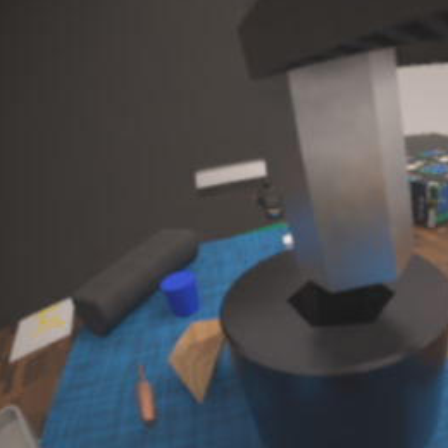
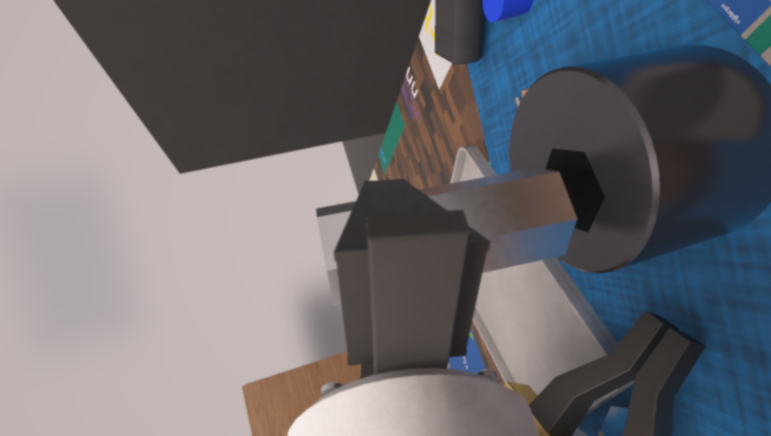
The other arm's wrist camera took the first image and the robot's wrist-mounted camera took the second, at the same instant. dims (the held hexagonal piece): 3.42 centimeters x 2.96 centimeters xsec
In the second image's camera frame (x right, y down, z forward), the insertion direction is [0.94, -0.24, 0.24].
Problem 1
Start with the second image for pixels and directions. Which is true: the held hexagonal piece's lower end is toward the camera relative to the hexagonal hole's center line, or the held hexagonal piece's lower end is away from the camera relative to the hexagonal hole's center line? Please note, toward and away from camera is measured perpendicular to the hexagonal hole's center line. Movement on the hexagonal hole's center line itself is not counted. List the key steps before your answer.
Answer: The second image: leading end at (548, 210), hexagonal hole at (569, 189)
The first image: leading end at (357, 261), hexagonal hole at (340, 296)
Let g be the gap along the axis, d the offset away from the second image's camera, and s the offset downward in the second image
s ≈ 5.4 mm
In the second image it looks 8.6 mm out along the axis: 0.79 g + 0.61 d - 0.01 s = 8.6
In the first image it looks 5.6 mm across the axis (right is positive): -0.95 d + 0.33 s = 5.6
Solving: g = 14.1 mm, d = -4.0 mm
So: toward
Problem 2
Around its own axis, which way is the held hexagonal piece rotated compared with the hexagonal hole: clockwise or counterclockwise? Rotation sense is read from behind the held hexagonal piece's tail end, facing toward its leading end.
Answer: counterclockwise
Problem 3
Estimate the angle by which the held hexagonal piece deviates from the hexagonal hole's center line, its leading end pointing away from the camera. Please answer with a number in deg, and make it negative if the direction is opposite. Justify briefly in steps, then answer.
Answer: If it were straight, the held hexagonal piece would be seen about 56° from end-on
It's seen about 61° from end-on
Its tail end leans 61 - 56 = 5° away from the camera, so its leading end points toward the camera
So: -5
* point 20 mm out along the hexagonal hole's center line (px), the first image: (336, 238)
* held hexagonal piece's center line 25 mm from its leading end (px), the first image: (343, 177)
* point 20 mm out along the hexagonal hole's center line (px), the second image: (524, 201)
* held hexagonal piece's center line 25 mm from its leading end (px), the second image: (483, 223)
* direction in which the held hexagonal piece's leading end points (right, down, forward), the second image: [0.97, -0.19, 0.14]
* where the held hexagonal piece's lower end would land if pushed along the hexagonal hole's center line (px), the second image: (580, 201)
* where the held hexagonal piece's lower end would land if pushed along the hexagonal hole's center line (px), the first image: (359, 301)
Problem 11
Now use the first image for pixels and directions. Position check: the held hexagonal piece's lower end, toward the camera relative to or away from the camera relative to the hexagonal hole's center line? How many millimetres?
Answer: toward, 3.6 mm
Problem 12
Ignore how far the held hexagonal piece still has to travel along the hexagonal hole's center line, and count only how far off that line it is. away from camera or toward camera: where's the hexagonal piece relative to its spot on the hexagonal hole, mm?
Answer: toward camera, 3.6 mm
